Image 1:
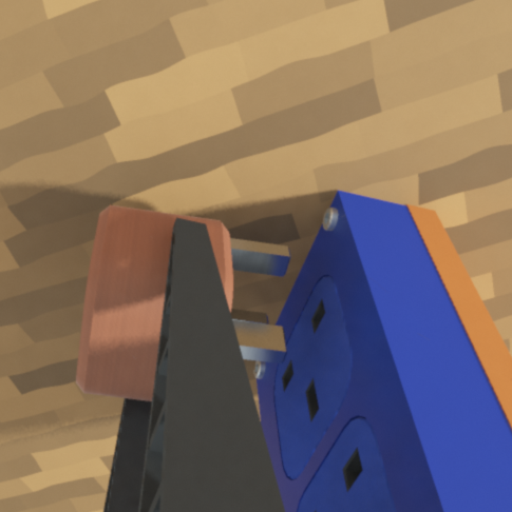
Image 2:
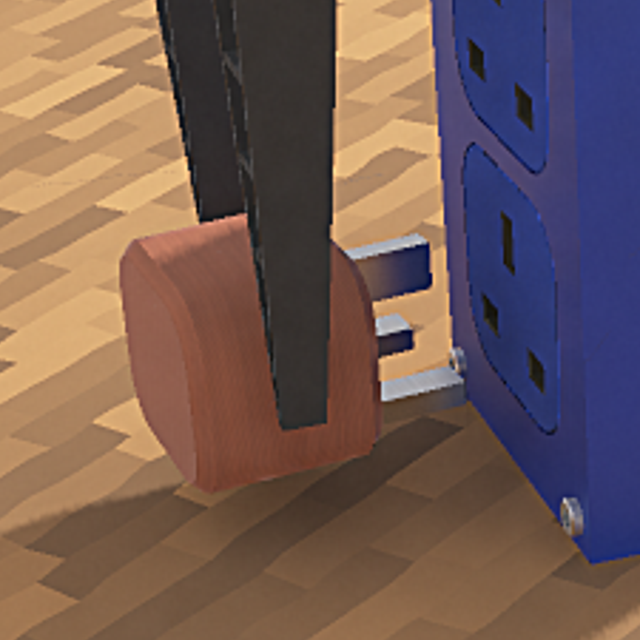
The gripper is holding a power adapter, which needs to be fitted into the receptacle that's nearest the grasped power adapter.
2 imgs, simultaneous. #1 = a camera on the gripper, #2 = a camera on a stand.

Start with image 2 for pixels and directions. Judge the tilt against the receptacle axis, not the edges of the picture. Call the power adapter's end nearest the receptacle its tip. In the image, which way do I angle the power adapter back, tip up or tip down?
Tip down

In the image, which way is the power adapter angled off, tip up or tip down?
Tip up

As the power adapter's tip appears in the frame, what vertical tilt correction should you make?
Tip tilted down

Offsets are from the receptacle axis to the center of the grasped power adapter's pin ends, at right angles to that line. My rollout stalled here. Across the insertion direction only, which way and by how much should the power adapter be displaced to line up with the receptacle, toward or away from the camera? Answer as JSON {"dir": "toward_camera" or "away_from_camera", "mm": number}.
{"dir": "toward_camera", "mm": 11.6}

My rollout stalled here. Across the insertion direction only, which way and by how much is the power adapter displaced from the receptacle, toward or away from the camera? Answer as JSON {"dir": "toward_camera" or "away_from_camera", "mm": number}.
{"dir": "away_from_camera", "mm": 11.6}

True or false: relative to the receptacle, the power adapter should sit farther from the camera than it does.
False

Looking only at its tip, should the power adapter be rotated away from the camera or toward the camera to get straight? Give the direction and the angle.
Toward the camera, 5°

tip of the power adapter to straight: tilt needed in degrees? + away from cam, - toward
-5°
